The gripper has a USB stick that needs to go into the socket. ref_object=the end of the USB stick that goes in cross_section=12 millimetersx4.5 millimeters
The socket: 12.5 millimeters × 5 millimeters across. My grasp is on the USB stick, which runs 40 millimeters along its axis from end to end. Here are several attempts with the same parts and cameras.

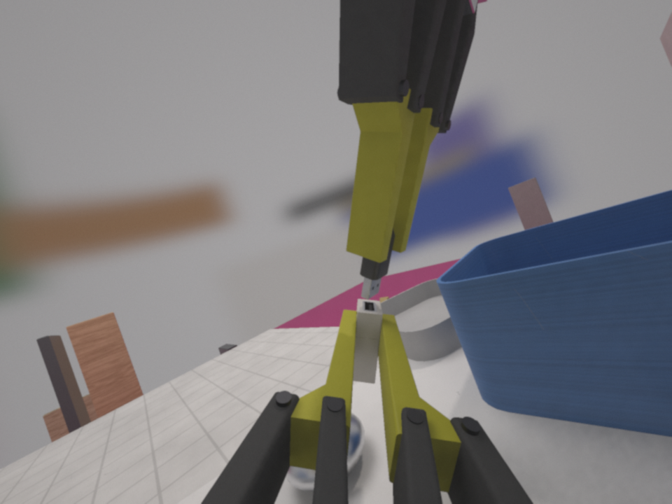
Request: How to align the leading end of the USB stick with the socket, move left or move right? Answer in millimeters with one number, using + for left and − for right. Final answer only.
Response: -0.3

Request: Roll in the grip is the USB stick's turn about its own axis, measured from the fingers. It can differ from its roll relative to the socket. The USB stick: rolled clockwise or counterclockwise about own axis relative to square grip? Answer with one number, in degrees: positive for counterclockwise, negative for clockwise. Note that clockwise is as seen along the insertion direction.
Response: 0

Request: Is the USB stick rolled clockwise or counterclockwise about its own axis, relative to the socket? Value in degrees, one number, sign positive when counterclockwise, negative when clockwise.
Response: -30

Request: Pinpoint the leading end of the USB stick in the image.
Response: (370, 294)

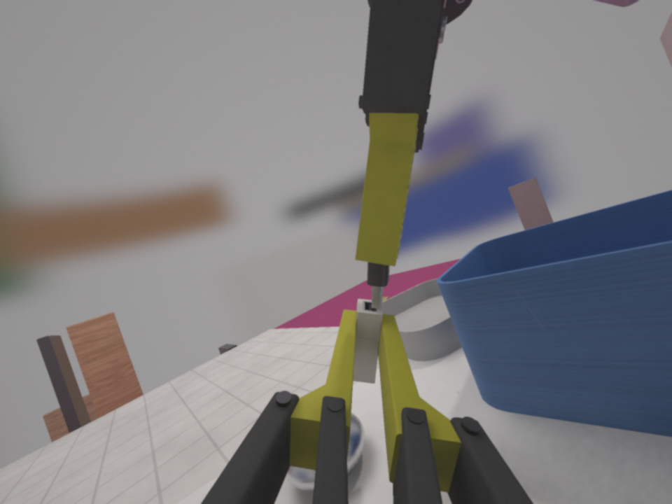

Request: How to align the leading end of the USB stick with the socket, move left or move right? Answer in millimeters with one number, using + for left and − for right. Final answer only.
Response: 4.0

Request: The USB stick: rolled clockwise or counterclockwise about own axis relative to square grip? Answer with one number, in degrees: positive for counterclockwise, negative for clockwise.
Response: 0

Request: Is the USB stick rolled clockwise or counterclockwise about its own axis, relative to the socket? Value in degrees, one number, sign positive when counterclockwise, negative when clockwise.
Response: -11

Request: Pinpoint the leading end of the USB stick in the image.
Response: (377, 304)

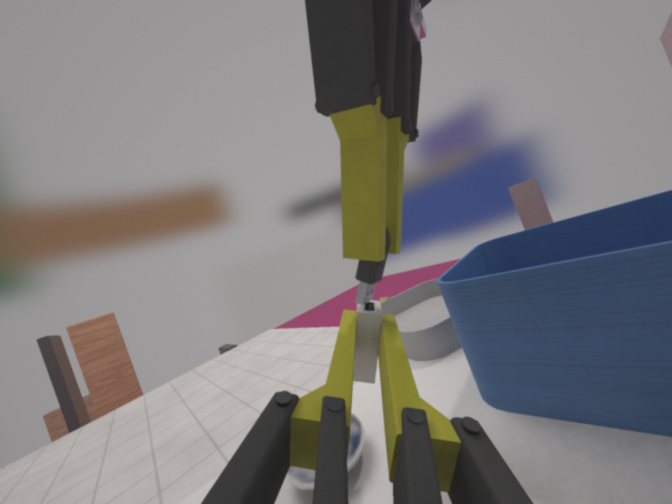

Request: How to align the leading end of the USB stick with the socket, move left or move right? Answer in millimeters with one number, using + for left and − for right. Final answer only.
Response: -3.2

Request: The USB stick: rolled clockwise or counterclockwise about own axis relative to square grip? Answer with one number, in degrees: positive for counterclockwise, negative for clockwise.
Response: 0

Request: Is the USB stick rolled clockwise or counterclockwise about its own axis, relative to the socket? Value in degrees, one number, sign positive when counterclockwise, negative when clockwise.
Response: -25

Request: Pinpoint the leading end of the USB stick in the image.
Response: (363, 301)

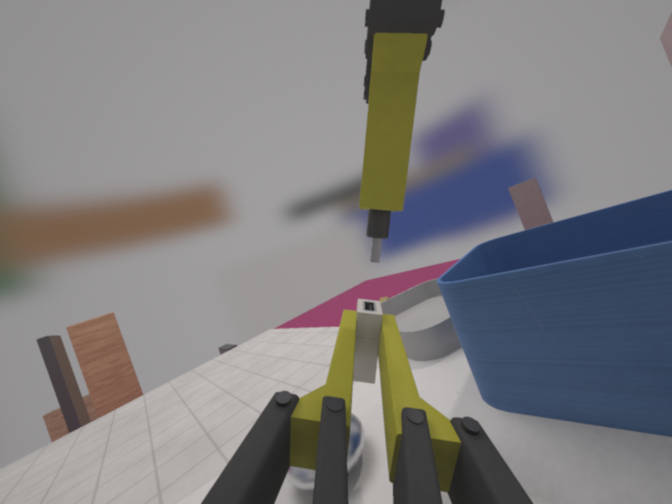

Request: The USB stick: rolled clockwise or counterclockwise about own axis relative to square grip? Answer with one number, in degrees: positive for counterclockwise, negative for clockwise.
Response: 0

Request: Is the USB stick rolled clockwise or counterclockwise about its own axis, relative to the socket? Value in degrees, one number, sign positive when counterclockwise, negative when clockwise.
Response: 0

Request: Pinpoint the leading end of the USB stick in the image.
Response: (374, 260)

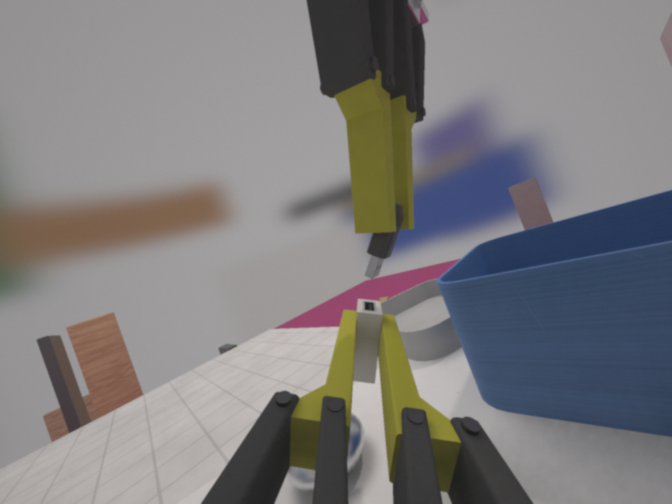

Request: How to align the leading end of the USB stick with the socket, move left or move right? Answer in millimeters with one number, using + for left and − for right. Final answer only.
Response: -0.4

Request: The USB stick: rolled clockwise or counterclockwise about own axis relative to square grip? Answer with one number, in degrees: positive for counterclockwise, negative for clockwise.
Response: 9

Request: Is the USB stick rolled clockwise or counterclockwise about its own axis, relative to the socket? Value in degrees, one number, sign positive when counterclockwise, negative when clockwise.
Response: -21

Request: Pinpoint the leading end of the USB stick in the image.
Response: (371, 275)

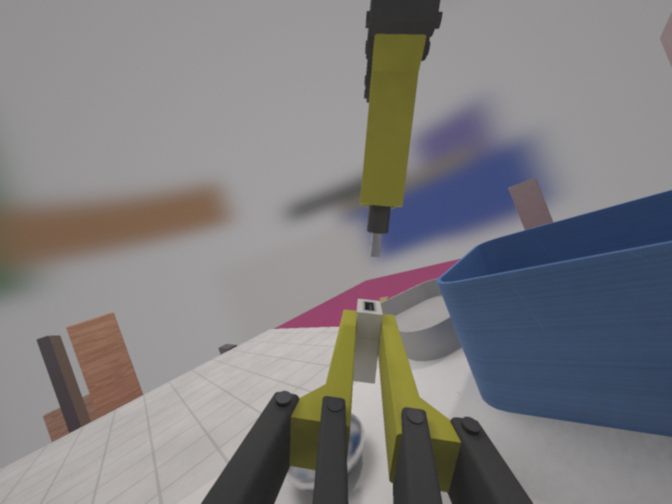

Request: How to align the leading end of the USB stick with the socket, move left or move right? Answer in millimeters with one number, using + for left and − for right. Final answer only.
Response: 0.0

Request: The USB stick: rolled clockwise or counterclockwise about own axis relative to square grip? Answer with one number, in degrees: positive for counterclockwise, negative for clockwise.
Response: 0

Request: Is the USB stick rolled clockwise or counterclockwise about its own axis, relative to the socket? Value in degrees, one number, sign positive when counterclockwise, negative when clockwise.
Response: 0

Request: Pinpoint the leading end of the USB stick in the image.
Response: (374, 255)

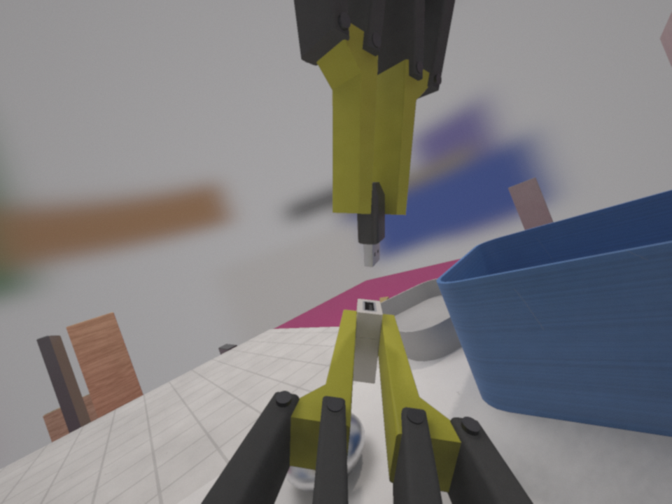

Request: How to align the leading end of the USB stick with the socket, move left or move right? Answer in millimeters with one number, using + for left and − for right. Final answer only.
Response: -0.7

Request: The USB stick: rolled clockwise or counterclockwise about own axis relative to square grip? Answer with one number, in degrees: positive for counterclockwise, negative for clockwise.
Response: 27

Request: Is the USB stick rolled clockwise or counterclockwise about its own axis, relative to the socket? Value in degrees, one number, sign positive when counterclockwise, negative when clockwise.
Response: -21

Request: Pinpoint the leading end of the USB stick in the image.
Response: (372, 263)

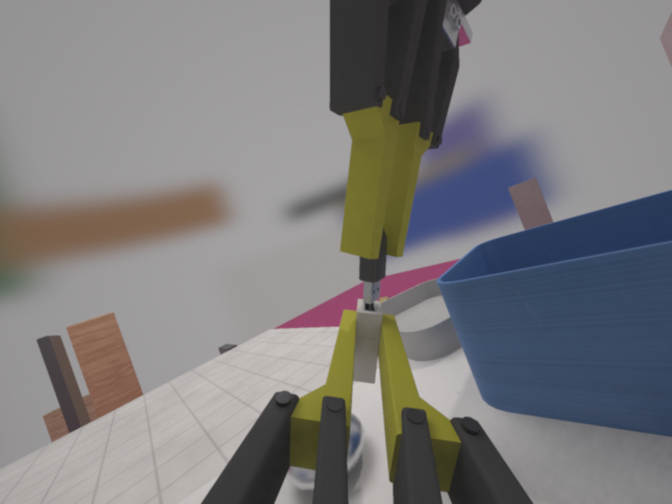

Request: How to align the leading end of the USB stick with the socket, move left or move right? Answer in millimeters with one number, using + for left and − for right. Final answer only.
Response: 0.9

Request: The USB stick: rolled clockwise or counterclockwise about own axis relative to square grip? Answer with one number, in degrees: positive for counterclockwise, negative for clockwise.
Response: 11

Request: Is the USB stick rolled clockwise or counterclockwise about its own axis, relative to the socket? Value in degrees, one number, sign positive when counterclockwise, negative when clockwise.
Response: -26

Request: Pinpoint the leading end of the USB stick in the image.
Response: (371, 300)
